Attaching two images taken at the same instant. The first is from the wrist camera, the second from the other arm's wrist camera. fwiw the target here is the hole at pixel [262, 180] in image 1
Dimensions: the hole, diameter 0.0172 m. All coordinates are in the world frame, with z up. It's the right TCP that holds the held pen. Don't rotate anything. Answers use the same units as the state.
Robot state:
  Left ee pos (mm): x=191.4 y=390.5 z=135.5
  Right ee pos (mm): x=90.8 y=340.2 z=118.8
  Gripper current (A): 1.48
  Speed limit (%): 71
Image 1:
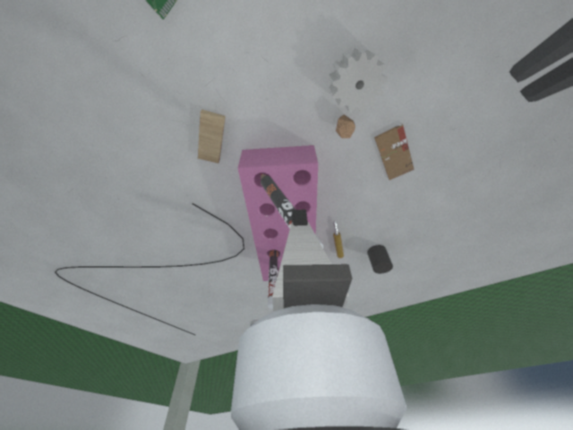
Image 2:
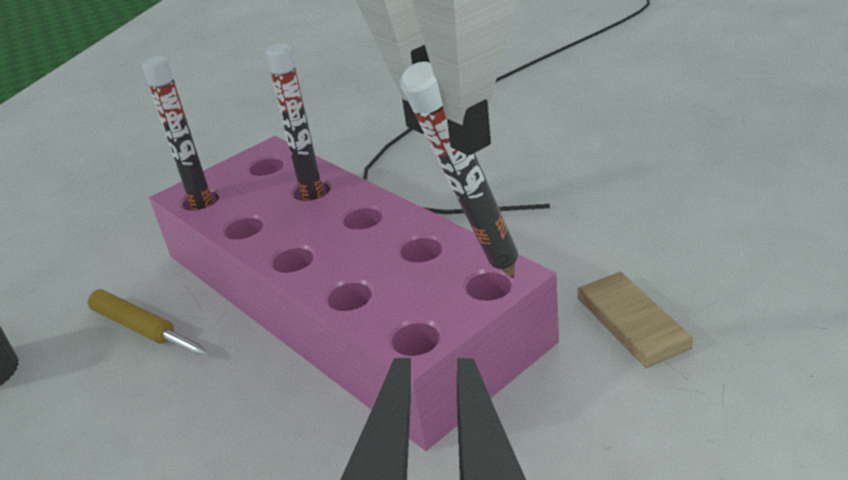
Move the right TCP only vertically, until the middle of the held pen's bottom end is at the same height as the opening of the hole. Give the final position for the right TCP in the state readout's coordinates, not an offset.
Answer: x=90.8 y=340.2 z=107.2

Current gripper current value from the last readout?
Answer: 1.48 A
